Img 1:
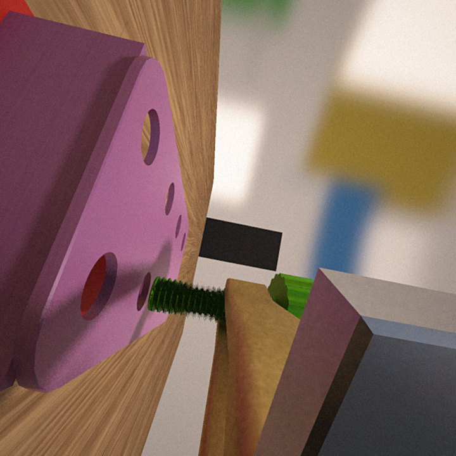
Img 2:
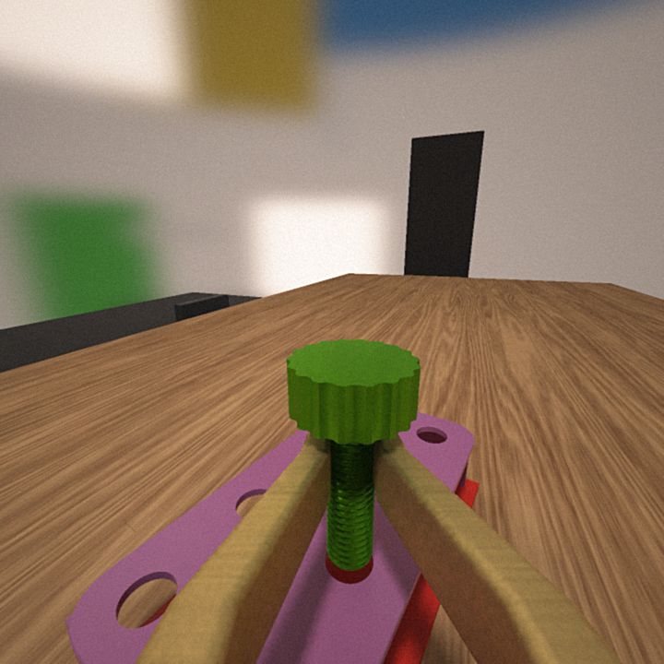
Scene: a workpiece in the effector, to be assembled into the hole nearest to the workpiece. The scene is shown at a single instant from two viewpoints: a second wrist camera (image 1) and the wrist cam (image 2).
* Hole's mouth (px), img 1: (144, 291)
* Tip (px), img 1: (153, 292)
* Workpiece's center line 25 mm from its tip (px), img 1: (208, 302)
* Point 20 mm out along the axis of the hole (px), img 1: (188, 299)
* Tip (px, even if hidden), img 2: (349, 550)
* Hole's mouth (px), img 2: (349, 559)
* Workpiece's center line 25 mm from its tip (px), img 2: (350, 490)
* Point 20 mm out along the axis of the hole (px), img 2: (349, 513)
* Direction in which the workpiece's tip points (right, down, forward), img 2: [0.00, 0.96, 0.27]
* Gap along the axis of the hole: 4.0 mm
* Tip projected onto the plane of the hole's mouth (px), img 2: (349, 559)
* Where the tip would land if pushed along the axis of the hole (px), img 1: (144, 291)
